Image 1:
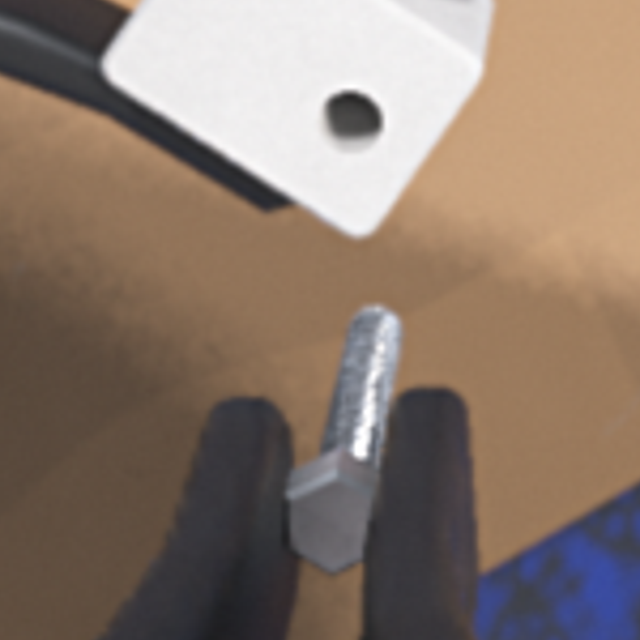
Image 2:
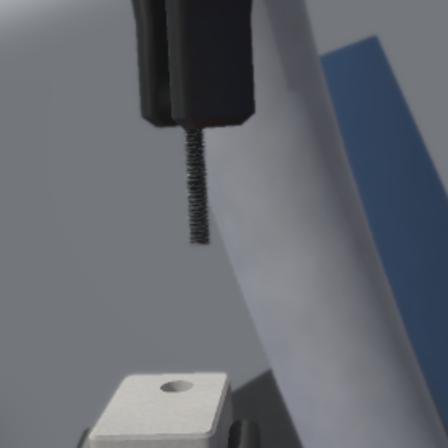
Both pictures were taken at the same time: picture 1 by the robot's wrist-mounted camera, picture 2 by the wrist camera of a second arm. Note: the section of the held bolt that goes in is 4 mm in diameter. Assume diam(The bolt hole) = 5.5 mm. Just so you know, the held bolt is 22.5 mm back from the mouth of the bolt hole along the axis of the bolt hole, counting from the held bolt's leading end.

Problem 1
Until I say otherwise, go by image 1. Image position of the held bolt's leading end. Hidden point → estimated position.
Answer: (375, 331)

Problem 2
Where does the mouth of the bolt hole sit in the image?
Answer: (350, 122)

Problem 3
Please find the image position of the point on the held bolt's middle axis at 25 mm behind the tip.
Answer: (337, 509)

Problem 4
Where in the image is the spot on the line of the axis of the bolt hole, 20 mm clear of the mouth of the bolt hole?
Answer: (318, 217)

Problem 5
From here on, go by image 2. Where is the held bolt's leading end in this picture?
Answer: (199, 243)

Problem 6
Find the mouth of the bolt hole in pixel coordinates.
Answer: (176, 386)

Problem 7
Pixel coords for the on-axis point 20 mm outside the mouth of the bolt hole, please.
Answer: (170, 269)

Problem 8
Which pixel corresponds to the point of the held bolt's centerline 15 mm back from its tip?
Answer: (195, 158)

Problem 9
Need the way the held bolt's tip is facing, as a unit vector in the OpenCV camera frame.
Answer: [0.04, 1.00, 0.08]

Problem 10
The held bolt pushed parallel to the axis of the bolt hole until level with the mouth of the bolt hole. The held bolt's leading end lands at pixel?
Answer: (206, 369)

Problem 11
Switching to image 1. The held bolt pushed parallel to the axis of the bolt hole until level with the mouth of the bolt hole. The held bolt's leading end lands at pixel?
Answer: (405, 211)

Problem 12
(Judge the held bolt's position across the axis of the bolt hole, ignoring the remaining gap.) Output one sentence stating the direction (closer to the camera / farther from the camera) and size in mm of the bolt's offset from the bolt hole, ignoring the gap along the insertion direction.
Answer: The bolt is 6.1 mm farther from the camera.

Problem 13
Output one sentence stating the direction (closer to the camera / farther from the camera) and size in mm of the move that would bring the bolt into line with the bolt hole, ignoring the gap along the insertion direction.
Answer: Move it 6.1 mm closer to the camera.

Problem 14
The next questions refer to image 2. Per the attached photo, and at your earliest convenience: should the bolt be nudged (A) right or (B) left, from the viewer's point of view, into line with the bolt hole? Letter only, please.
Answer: B

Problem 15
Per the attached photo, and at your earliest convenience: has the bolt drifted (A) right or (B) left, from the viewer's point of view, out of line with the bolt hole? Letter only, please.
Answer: A
